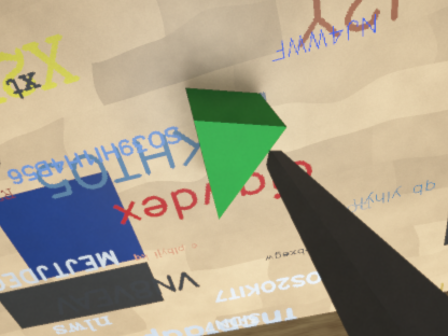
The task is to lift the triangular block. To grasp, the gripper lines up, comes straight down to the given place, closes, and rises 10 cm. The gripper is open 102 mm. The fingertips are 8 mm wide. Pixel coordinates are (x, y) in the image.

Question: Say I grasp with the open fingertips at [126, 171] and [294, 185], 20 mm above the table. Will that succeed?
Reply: Yes.
